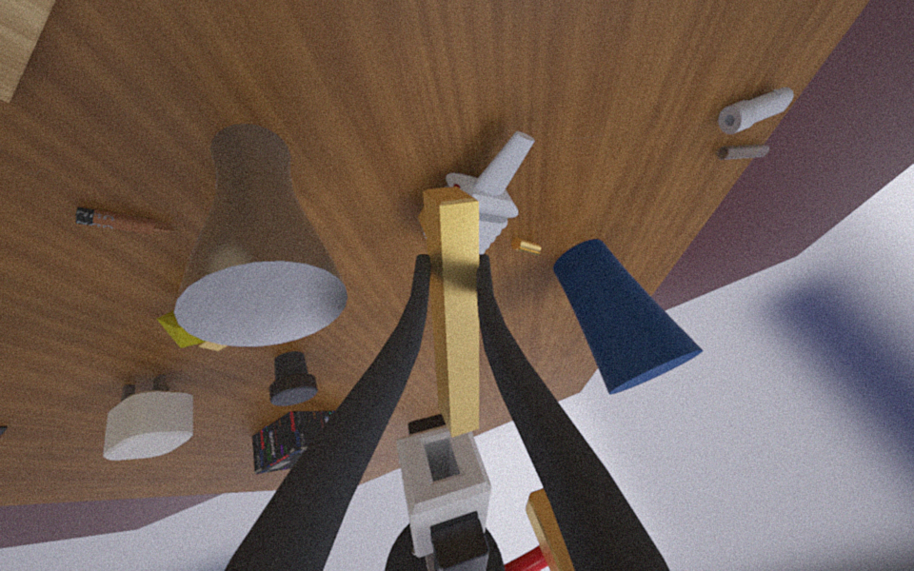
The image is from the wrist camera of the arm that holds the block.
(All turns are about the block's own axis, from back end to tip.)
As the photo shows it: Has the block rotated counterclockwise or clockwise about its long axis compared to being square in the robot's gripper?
Counterclockwise

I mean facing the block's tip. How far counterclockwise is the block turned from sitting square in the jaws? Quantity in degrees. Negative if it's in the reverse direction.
-20
